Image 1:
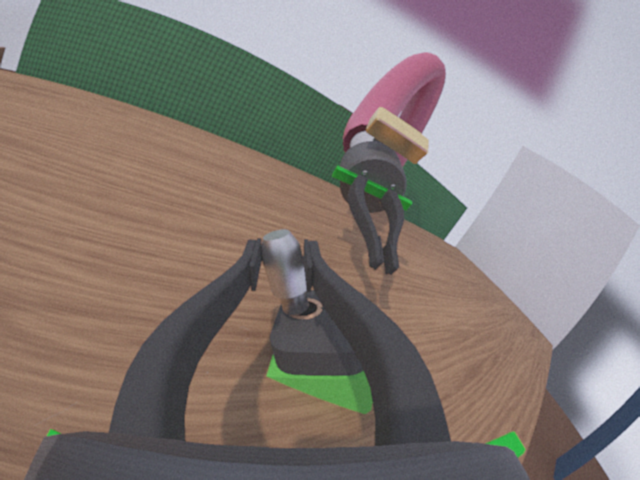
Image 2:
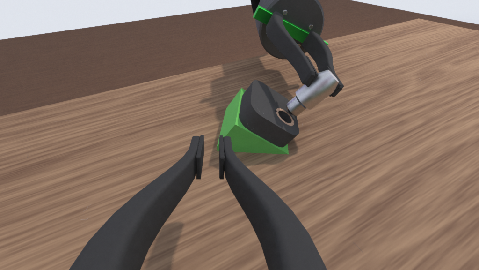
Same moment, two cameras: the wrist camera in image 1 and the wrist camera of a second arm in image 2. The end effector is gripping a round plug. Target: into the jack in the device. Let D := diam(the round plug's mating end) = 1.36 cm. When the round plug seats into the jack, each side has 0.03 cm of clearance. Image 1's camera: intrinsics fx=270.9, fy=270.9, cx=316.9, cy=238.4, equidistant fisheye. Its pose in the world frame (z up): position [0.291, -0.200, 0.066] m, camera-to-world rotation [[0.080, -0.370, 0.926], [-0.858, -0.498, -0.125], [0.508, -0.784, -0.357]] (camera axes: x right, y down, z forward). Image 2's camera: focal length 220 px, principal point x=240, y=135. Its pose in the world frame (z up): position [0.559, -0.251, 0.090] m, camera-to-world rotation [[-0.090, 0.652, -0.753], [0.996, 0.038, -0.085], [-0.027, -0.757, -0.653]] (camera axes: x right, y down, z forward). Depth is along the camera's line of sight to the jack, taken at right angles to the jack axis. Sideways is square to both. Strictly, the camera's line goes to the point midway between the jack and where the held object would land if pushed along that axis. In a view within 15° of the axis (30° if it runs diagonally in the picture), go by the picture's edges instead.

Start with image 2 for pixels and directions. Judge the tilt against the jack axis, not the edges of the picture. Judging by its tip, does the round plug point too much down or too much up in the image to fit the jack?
up

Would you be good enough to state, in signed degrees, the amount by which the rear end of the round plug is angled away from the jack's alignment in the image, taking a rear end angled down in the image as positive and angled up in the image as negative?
+6°

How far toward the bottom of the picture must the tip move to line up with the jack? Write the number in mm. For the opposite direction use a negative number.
0.3

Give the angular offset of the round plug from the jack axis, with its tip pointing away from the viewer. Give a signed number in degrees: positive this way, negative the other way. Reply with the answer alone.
-4

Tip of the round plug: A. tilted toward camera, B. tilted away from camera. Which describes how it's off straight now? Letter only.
A

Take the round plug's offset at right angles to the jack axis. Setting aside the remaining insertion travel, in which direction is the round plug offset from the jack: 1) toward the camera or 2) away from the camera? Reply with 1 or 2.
2

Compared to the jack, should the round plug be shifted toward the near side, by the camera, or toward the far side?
Toward the near side, 7.2 mm.

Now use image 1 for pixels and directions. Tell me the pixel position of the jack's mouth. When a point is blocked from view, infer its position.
x=304, y=308

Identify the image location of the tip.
x=296, y=309

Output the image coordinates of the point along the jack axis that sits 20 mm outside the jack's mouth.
x=301, y=276

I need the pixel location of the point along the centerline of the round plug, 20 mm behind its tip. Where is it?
x=287, y=277

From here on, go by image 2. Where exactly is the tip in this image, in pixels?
x=290, y=110

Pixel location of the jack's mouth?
x=285, y=116

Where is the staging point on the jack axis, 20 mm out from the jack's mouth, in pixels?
x=302, y=99

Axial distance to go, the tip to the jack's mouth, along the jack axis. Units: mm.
3.8 mm

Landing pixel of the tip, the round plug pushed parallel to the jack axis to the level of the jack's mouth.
x=287, y=114

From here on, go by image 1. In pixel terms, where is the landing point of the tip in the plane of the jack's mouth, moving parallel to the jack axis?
x=297, y=315

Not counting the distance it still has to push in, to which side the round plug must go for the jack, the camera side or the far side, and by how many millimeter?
To the far side, 5.8 mm.
